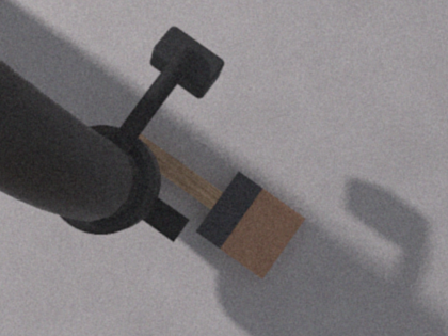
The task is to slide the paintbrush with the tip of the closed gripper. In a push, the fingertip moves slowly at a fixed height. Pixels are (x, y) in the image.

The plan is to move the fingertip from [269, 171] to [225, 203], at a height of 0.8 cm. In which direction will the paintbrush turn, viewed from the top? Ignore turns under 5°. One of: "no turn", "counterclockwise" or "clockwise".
no turn
